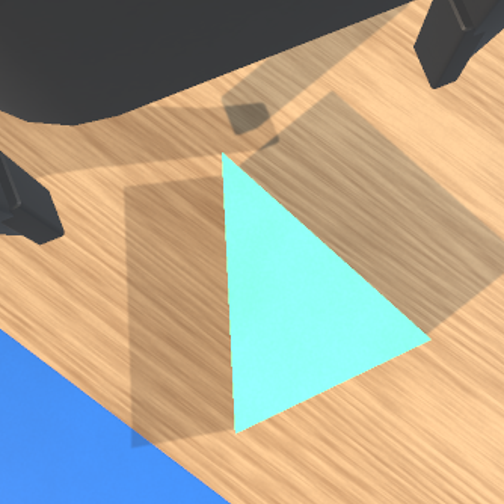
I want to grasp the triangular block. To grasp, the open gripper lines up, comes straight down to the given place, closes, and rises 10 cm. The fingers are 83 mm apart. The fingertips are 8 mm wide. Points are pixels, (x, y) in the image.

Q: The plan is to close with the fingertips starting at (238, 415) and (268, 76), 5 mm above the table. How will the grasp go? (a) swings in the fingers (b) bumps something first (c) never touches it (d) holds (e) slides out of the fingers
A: b
